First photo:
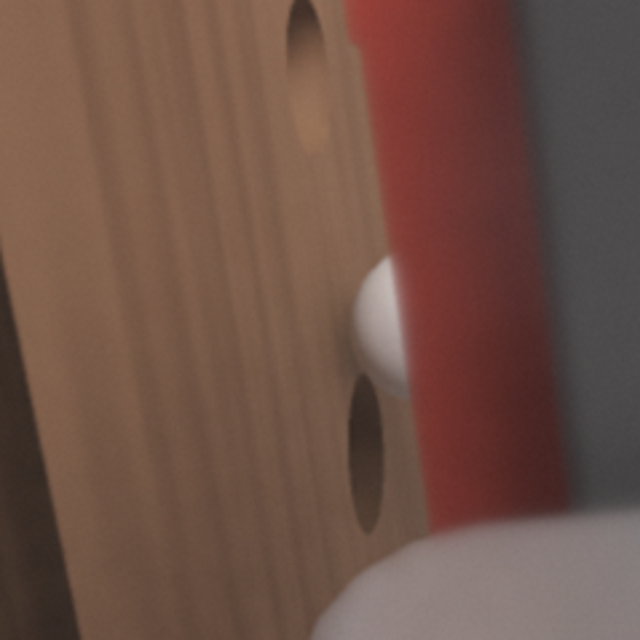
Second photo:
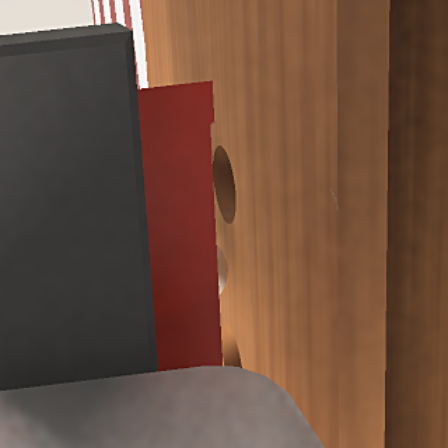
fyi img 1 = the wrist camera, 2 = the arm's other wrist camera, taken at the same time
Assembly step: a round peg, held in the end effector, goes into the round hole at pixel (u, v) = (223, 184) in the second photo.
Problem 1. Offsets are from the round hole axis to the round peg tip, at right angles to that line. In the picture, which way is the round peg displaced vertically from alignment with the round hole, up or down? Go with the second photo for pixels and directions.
Down
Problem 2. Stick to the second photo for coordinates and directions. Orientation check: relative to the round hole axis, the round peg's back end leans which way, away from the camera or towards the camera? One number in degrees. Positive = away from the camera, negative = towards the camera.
1
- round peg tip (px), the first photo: (352, 329)
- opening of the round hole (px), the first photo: (366, 452)
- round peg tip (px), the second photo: (225, 266)
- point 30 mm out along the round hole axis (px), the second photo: (29, 207)
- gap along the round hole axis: 1.2 mm
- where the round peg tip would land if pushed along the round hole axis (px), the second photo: (233, 265)
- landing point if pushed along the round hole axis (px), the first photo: (335, 331)
